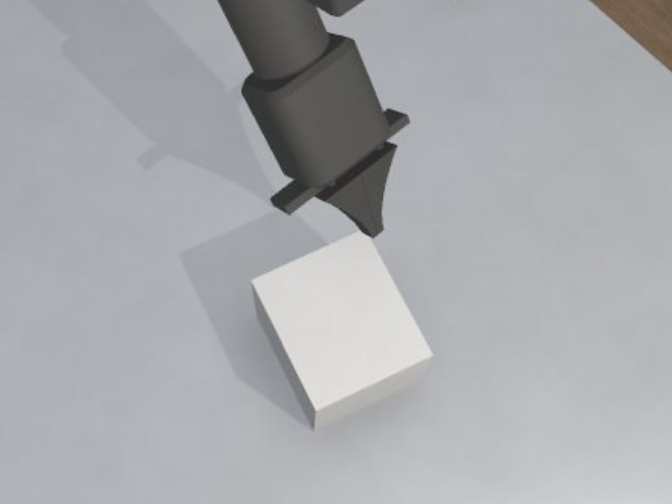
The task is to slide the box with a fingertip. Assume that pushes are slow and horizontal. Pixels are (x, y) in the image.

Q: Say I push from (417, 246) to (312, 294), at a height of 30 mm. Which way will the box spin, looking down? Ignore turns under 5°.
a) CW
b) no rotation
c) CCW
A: c
